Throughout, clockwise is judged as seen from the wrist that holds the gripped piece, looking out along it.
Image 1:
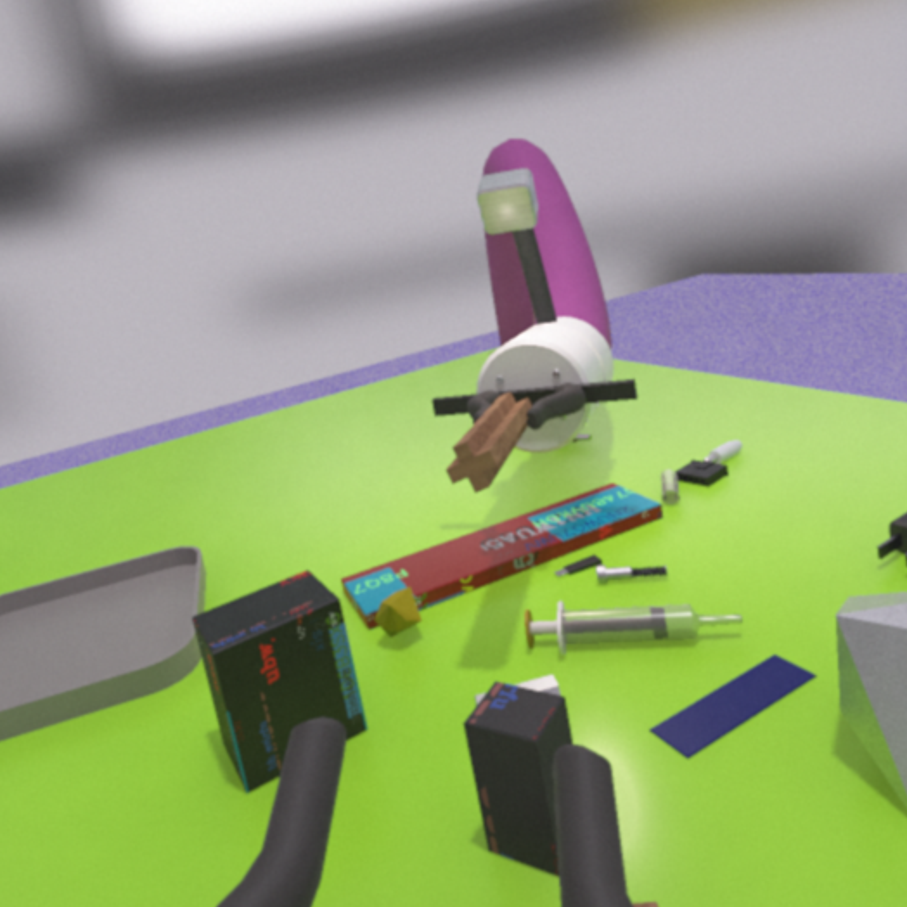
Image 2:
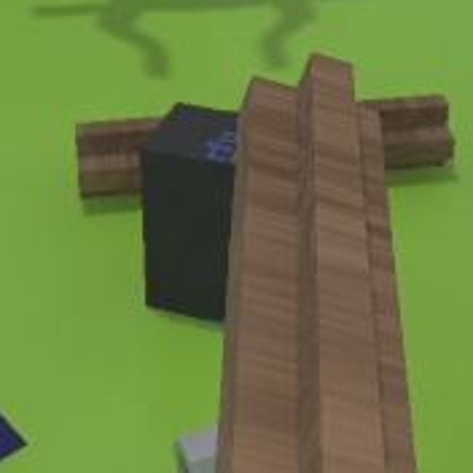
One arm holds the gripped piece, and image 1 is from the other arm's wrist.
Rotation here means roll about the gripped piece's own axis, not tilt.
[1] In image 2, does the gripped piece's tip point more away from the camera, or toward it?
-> Away

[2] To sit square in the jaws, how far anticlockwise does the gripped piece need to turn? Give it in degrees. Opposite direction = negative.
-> +18

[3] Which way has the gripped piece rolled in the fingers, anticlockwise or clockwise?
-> Clockwise
